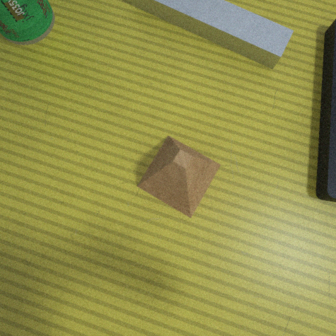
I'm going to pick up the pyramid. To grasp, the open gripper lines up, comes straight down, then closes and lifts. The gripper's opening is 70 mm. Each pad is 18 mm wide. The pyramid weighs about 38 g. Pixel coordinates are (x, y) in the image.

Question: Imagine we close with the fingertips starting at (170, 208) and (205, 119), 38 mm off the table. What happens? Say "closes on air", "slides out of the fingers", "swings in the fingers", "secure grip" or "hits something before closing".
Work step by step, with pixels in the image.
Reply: Way in: clear.
The fingers overlap it by 21 mm from their tips.
Width at the pads: 26 mm
Once gripped, the pads press on it about 20° from head-on.
Weight: about 38 g
Center of mass: (180, 171), 4 mm horizontally from the middle of where it's gripped
The pads can hold that.
Answer: secure grip
